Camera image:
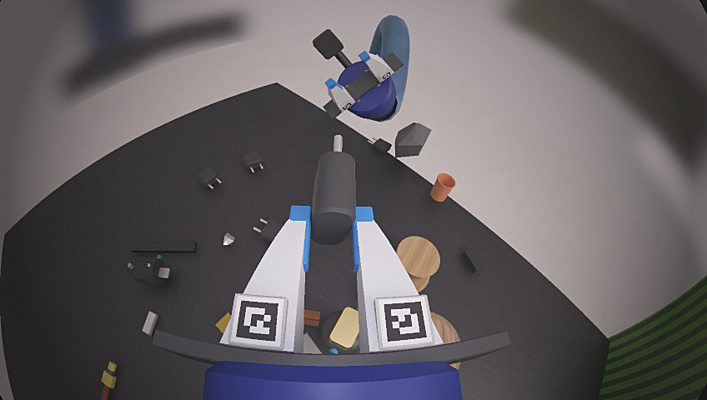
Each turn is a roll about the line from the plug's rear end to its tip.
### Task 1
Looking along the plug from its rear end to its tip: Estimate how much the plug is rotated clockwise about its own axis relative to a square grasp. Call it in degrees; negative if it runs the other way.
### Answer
9
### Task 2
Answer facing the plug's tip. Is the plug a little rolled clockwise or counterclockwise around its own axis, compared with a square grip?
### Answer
Counterclockwise
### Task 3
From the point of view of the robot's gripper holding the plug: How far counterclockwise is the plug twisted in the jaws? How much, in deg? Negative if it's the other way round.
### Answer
-9
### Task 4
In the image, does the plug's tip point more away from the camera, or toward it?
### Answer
Away
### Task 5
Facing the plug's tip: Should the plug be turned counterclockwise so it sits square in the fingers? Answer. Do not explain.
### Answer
No
